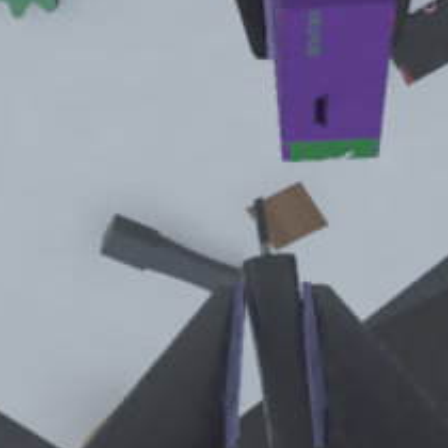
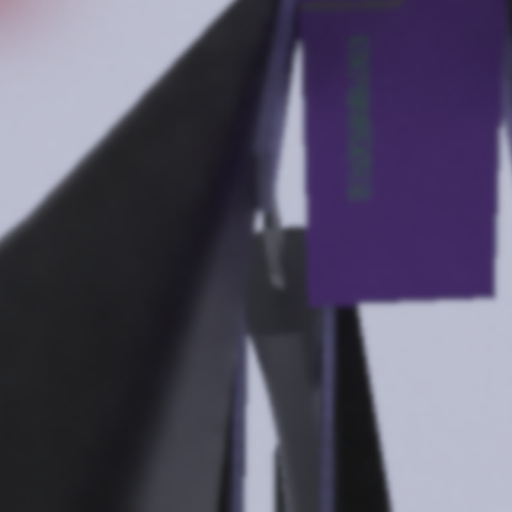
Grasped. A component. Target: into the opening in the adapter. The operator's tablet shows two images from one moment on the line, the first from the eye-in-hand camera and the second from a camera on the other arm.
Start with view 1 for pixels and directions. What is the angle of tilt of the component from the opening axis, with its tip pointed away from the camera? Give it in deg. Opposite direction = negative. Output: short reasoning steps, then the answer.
If it were straight, the component would be seen about 53° from end-on
It's seen about 61° from end-on
Its back end leans 61 - 53 = 8° farther from the camera, so its tip points closer to the camera
Final answer: -8

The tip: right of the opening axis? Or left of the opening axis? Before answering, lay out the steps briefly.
Tip at (258, 206), opening at (321, 110)
Gap along the axis ≈ 13.8 mm
Pushed straight in, it lands at (254, 141)
Its miss has a component of 69.3 px left
Scale that way ≈ 5.98 px/mm
Offset = 69.3 / 5.98 = 11.6 mm
Final answer: Left

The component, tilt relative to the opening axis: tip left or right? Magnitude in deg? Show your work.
Tip at (258, 206)
30 mm back along its center line: (286, 387)
If it were straight, that would be at (268, 377)
The difference has a component of 16.3 px right
At about 7.05 px/mm, that's 16.3 / 7.05 = 2.3 mm
Its back end leans asin(2.3 / 30) = 4° that way, so its tip points left
Final answer: Left, 4°

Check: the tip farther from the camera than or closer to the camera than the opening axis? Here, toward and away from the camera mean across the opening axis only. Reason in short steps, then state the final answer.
View 1: tip at (258, 206), opening at (321, 110)
View 2: tip at (268, 207), opening at (368, 147)
Let g be the gap along the axis, d the offset away from view 1's camera, and s the offset to the right in view 1
s ≈ -11.6 mm
In view 1 it looks 14.0 mm out along the axis: 0.74 g + 0.67 d + 0.03 s = 14.0
In view 2 it looks 6.4 mm out along the axis: 0.77 g - 0.64 d + 0.02 s = 6.4
Solving: g = 13.8 mm, d = 6.2 mm
Final answer: Farther

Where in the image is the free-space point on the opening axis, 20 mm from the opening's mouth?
(333, 207)

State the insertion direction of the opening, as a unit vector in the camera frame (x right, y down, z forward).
[-0.06, -0.74, 0.67]

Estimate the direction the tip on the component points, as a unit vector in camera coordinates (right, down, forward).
[-0.15, -0.82, 0.56]

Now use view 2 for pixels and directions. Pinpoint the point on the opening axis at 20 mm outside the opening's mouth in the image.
(370, 291)

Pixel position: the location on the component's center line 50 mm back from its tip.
(315, 464)

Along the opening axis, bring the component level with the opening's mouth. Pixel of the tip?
(263, 108)
